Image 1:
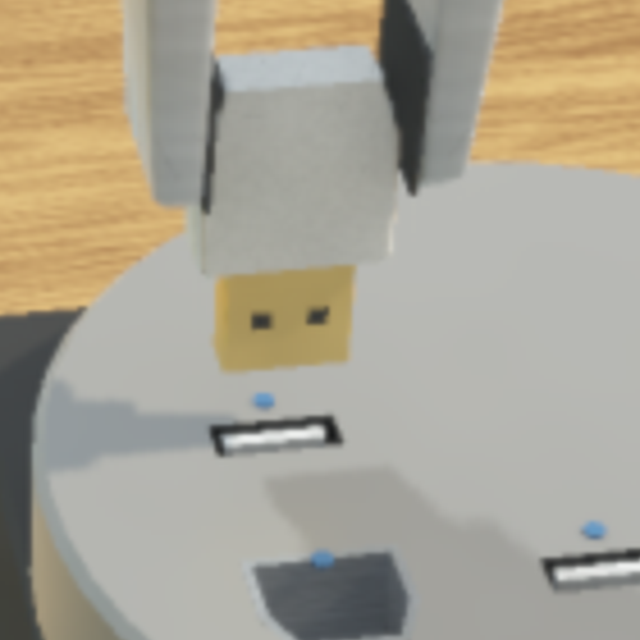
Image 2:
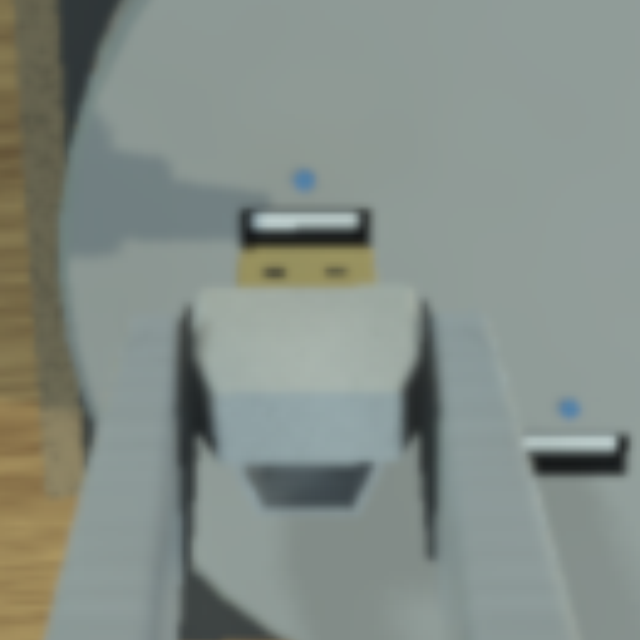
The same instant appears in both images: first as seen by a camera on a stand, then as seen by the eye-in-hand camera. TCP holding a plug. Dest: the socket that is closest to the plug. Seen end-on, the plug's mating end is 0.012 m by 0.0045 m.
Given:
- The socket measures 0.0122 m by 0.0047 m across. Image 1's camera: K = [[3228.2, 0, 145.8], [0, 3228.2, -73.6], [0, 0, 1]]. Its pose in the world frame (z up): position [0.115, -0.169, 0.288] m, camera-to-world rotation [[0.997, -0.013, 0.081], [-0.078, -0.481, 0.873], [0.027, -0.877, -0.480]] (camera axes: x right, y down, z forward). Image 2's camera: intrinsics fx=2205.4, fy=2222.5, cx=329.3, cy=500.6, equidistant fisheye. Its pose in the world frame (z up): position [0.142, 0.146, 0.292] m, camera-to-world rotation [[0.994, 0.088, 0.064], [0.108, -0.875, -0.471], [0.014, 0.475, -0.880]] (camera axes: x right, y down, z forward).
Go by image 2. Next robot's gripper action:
It's lined up and straight, so guide it straight in.

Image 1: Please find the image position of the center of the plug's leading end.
(280,355)

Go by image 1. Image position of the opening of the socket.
(275,435)

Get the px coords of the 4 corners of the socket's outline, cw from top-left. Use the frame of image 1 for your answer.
(207,426), (333,414), (345,444), (217,457)

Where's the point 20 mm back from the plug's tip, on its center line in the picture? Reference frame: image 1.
(291,173)

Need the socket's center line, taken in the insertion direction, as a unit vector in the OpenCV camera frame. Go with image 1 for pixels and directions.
[-0.03, 0.88, 0.48]

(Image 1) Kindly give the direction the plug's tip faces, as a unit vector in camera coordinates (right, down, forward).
[-0.03, 0.88, 0.48]

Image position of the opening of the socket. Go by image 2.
(305,232)

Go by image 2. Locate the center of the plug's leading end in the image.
(306,271)

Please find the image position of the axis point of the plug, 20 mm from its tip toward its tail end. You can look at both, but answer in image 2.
(307,366)

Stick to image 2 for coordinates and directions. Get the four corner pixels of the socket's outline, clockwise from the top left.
(239,209), (371,207), (371,255), (240,256)

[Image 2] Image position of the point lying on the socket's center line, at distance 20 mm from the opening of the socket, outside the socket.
(306,319)

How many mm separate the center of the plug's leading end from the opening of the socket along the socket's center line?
9 mm

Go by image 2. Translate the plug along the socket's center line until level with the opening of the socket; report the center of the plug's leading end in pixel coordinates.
(305,232)

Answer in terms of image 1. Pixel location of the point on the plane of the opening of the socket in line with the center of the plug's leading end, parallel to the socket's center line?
(276,435)
